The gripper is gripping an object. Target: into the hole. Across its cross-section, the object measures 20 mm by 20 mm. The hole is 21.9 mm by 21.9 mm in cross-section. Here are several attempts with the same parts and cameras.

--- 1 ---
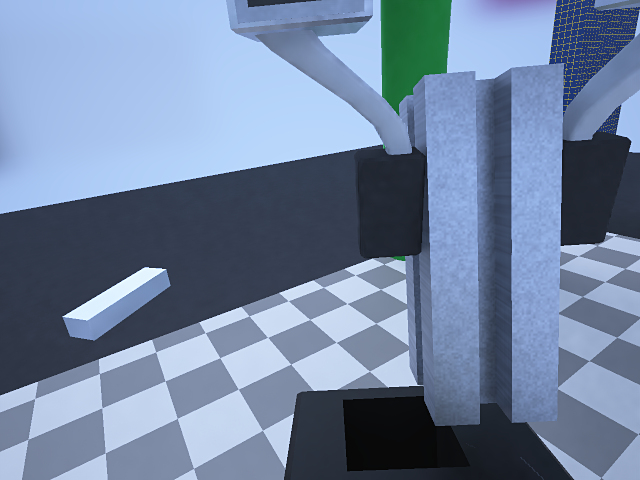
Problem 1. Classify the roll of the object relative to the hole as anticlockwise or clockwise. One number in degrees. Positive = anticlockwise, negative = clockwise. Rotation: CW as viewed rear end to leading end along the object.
0
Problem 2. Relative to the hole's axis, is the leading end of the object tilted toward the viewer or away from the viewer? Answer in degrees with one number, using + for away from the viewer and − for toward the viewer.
0
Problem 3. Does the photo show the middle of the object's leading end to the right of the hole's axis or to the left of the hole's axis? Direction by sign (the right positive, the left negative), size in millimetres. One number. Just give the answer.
14.7
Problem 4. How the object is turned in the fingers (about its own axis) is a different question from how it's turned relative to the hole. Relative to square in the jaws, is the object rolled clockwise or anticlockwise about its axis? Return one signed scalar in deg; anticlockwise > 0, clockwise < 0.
0
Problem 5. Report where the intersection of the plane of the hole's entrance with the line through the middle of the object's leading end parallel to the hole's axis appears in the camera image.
(473, 435)
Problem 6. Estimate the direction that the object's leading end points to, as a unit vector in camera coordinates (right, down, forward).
[0.07, 0.99, 0.14]
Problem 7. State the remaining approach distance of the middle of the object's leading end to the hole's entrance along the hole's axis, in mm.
9.7 mm

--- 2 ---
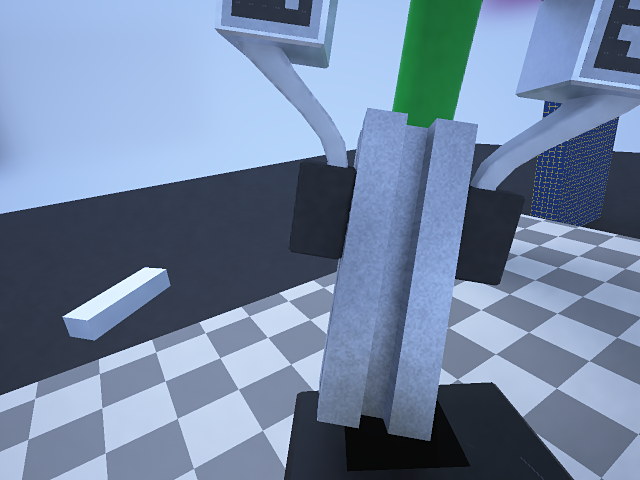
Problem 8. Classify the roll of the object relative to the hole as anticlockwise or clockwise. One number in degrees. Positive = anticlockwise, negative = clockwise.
0
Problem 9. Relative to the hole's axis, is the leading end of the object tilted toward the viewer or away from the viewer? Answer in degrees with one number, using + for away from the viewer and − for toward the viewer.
-11
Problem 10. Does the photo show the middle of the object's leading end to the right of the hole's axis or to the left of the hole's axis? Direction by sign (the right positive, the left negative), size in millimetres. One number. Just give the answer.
-5.9
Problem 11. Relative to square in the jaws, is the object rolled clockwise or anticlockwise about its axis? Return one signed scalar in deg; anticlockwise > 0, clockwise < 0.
0
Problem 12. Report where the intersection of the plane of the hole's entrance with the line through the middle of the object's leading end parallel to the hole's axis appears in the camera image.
(368, 434)
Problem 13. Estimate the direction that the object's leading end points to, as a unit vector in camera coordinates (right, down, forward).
[-0.16, 0.99, -0.03]
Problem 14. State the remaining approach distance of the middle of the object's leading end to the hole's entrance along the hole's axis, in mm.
6.3 mm

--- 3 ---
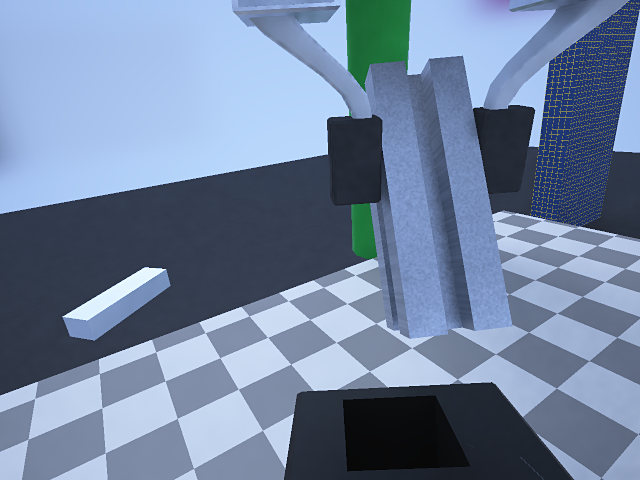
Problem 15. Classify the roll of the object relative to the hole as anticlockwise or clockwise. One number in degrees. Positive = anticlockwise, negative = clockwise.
5
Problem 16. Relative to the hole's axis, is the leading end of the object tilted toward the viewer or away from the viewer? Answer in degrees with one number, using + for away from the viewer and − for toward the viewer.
-15
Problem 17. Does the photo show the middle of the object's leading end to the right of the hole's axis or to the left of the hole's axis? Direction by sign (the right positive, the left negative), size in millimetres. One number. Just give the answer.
10.0
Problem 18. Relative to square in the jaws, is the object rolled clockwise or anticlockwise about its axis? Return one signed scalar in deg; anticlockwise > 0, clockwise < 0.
0
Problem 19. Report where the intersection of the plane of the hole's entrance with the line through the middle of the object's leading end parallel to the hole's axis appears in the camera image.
(444, 406)
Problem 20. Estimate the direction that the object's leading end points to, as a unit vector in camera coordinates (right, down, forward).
[0.11, 0.98, -0.14]
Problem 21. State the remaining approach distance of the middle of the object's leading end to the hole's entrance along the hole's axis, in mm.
18.8 mm
